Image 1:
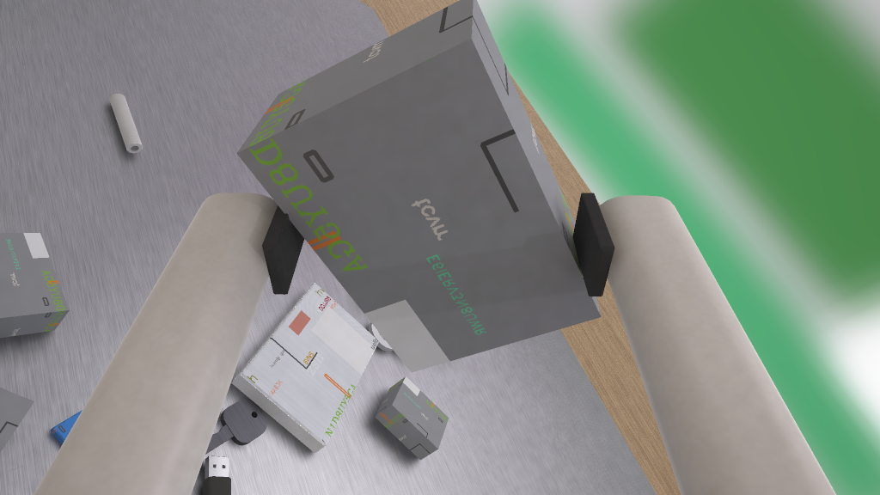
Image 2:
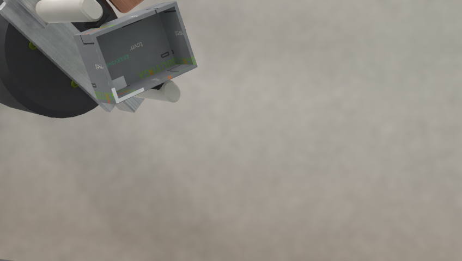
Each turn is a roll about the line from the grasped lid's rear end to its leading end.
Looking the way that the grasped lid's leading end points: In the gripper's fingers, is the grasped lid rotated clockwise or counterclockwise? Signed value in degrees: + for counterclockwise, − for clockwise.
27.5

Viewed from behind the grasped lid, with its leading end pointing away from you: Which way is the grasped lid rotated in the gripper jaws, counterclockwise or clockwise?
counterclockwise

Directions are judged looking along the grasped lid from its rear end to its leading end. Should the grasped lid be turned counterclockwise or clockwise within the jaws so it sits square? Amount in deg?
clockwise, 27.5°
